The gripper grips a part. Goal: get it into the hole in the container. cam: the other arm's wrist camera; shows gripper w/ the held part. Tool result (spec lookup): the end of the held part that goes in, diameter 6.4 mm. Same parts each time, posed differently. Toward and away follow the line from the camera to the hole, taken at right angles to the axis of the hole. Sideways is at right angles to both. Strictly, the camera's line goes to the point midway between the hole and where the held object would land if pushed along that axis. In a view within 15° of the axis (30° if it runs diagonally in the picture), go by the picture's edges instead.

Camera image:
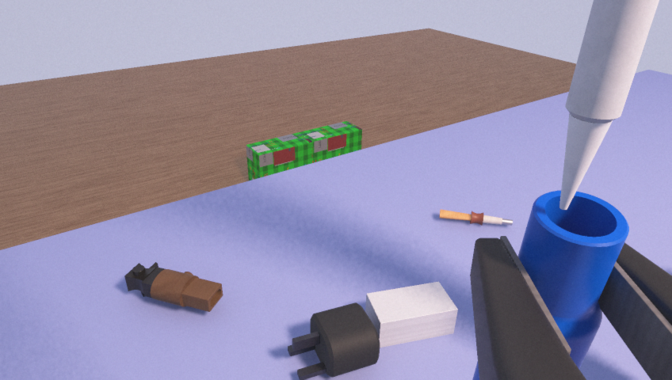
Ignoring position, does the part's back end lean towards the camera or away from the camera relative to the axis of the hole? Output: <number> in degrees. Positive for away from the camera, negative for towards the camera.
5
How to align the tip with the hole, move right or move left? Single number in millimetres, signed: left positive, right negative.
-2.9
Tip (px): (563, 208)
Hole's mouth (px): (580, 214)
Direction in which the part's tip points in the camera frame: [-0.02, 0.86, 0.50]

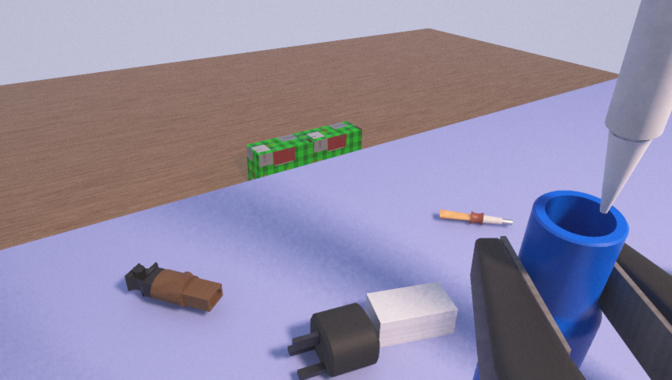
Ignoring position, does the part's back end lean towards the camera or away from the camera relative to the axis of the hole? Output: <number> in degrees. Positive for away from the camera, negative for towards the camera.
-7
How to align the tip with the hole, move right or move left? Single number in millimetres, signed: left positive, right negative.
3.3
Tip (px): (603, 211)
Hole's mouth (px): (580, 214)
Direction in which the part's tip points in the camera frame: [0.10, 0.76, 0.64]

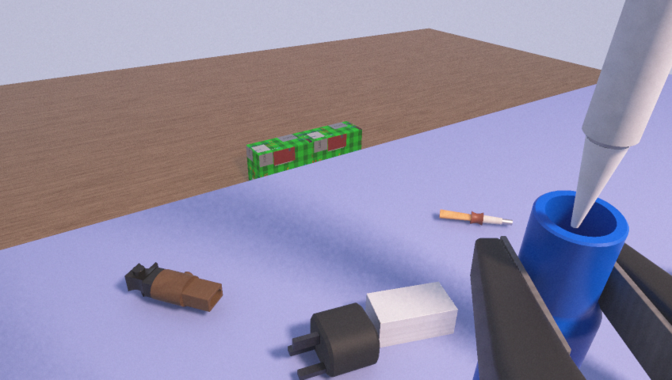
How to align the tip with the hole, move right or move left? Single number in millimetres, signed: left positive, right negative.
-0.2
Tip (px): (574, 225)
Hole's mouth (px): (580, 214)
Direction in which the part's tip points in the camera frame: [-0.01, 0.81, 0.59]
